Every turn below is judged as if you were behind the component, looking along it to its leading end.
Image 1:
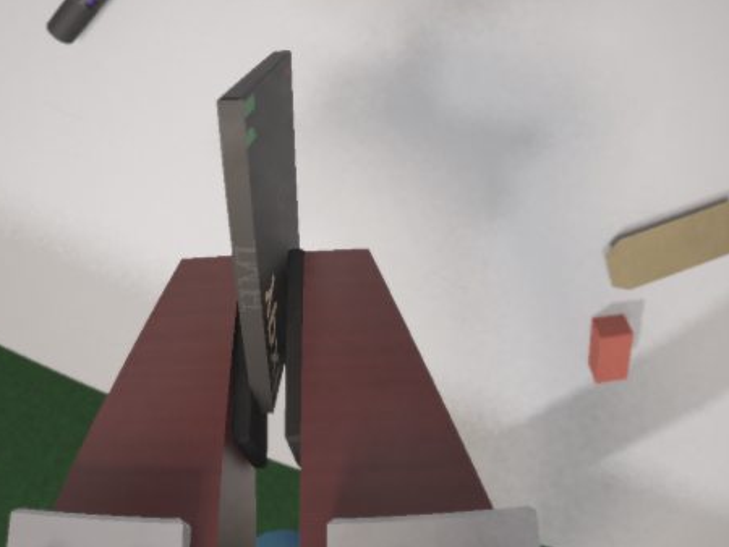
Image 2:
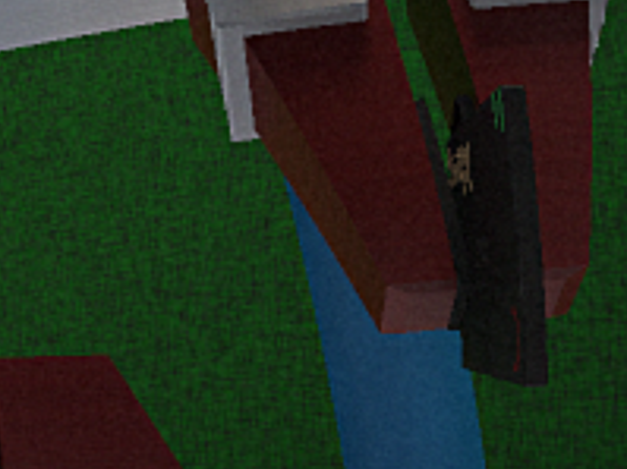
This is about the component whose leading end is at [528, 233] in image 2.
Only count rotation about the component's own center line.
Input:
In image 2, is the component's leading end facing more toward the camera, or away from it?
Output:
Toward
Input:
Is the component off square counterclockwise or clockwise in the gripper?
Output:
Counterclockwise
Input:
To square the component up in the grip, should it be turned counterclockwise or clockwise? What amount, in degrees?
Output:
Clockwise, 4 degrees
